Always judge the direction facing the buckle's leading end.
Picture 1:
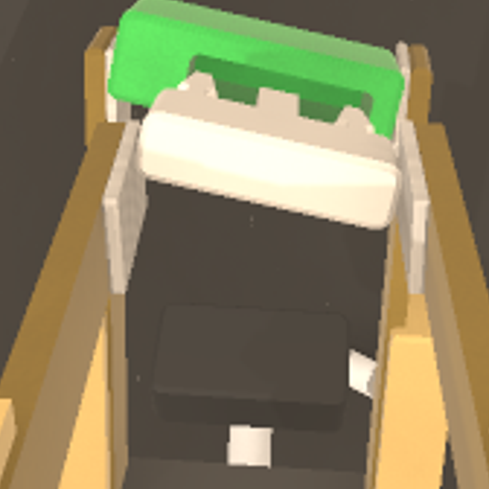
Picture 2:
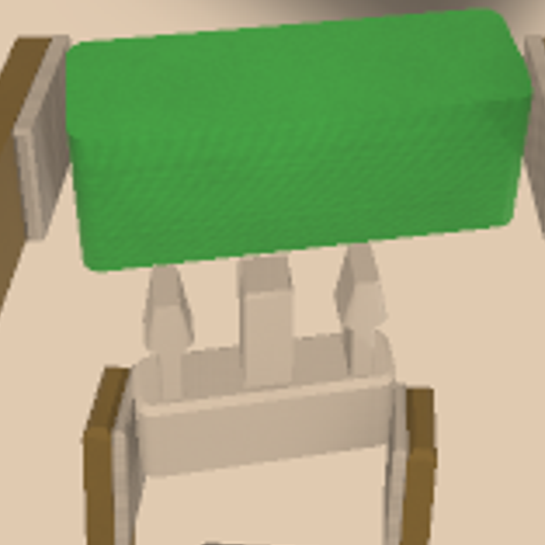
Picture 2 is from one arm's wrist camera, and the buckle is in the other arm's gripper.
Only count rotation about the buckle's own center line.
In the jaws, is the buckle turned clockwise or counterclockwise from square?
Counterclockwise

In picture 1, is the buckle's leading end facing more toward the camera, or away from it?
Away
